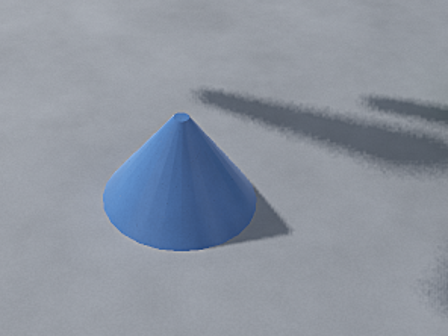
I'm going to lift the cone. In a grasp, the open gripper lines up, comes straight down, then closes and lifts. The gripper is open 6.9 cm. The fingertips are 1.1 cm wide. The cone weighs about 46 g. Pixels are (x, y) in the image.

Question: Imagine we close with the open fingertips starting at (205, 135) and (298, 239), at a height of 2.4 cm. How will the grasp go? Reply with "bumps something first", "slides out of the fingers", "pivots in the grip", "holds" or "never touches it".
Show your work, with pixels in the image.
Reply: Way in: a finger hits the cone at (194, 126).
Answer: bumps something first
